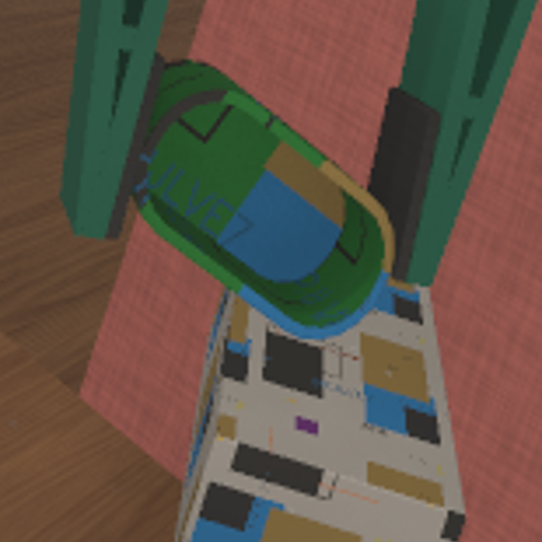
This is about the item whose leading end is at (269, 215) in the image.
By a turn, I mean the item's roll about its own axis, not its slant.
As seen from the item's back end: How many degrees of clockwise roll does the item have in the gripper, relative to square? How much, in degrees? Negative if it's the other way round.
-25
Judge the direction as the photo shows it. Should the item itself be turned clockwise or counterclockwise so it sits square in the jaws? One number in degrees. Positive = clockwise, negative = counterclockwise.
-25
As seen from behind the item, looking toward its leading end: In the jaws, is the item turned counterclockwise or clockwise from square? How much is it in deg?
Counterclockwise, 25 degrees
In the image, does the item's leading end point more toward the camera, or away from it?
Toward
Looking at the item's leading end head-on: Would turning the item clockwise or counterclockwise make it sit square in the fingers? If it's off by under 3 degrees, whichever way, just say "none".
Counterclockwise
